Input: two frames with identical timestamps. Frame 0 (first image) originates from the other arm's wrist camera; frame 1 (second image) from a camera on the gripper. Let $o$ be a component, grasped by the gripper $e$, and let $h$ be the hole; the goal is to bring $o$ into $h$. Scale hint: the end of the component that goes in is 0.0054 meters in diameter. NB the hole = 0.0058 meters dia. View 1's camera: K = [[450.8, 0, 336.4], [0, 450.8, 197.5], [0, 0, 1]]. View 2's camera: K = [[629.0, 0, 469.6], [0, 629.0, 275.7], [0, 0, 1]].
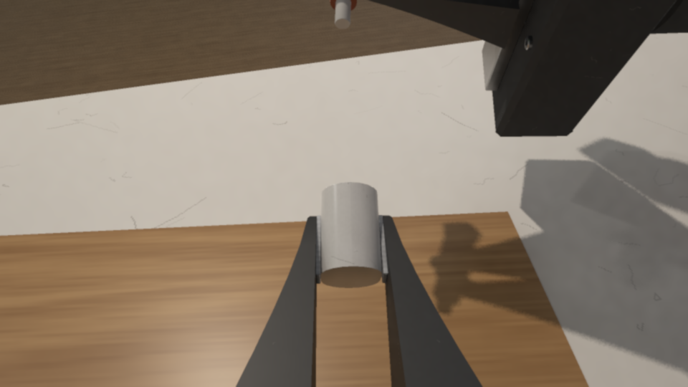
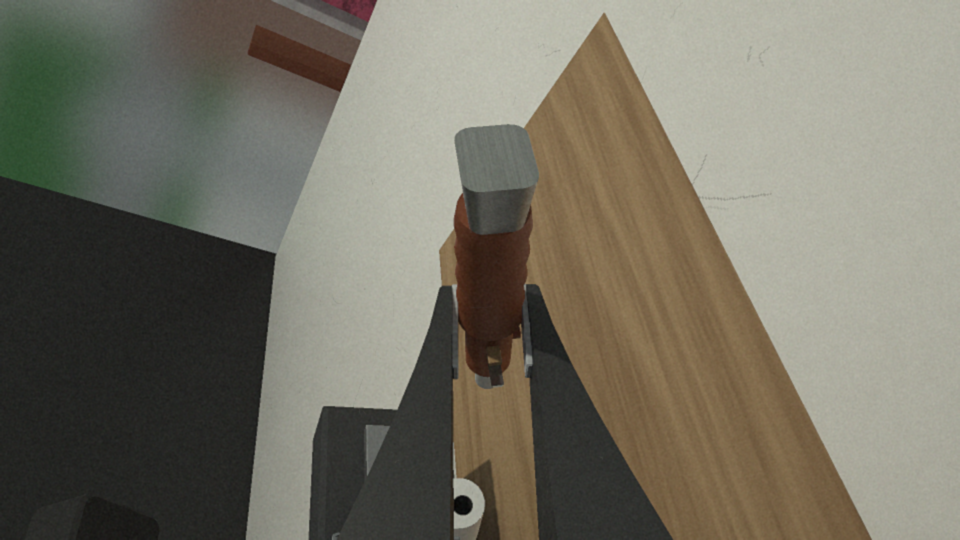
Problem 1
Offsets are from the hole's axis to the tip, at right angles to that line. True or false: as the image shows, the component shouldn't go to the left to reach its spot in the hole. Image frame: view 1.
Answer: True

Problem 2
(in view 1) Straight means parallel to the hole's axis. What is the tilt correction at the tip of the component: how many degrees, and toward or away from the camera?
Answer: 5° toward the camera

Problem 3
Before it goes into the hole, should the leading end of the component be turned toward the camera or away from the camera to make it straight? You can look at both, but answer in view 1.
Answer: toward

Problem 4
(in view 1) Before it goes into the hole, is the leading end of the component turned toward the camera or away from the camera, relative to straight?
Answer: away

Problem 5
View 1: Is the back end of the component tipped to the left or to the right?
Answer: right

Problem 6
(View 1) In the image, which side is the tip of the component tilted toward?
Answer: Left

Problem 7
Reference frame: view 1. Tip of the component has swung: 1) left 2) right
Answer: 1
